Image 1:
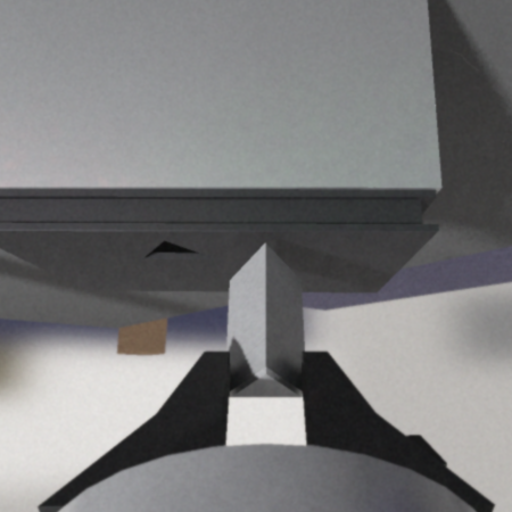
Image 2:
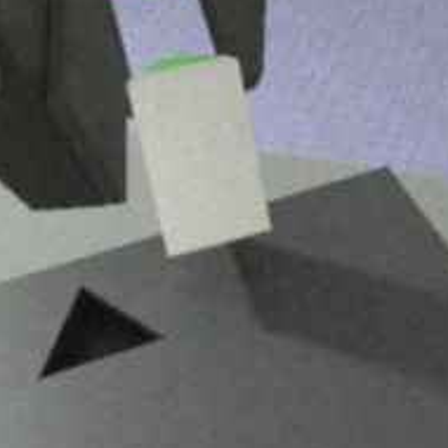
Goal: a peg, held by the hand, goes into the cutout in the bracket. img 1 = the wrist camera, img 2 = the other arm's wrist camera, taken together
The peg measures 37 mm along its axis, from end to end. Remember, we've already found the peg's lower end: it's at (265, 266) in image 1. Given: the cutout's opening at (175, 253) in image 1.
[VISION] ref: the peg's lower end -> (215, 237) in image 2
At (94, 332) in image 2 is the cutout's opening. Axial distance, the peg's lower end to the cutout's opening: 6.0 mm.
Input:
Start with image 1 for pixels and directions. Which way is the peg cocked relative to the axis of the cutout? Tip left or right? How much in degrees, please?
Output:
right, 1 degree

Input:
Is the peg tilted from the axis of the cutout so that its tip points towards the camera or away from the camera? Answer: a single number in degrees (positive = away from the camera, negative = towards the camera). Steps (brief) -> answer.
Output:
If it were straight, the peg would be seen about 76° from end-on
It's seen about 55° from end-on
Its back end leans 76 - 55 = 21° towards the camera, so its tip points away from the camera
Answer: 21

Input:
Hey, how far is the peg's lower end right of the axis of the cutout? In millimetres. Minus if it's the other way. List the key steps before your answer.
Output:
Tip at (265, 266), cutout at (175, 253)
Gap along the axis ≈ 6.0 mm
Pushed straight in, it lands at (265, 245)
Its miss has a component of 90.1 px right
Scale that way ≈ 3.37 px/mm
Offset = 90.1 / 3.37 = 26.7 mm
Answer: 26.7

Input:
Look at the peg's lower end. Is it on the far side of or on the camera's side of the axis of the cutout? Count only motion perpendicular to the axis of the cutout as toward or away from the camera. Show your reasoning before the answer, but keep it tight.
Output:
Image 1: tip at (265, 266), cutout at (175, 253)
Image 2: tip at (215, 237), cutout at (94, 332)
Let g be the gap along the axis, d the offset away from image 1's camera, and s the offset to the right in image 1
s ≈ 26.8 mm
In image 1 it looks 1.9 mm out along the axis: 0.97 g + 0.25 d - 0.02 s = 1.9
In image 2 it looks 10.4 mm out along the axis: 0.7 g - 0.71 d - 0.12 s = 10.4
Solving: g = 5.9 mm, d = -13.3 mm
Answer: camera's side
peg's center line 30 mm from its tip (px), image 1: (265, 365)
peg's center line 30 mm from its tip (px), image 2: (183, 95)
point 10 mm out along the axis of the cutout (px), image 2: (82, 297)
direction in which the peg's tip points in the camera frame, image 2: [0.16, 0.92, 0.37]
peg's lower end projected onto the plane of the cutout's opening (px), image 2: (219, 258)
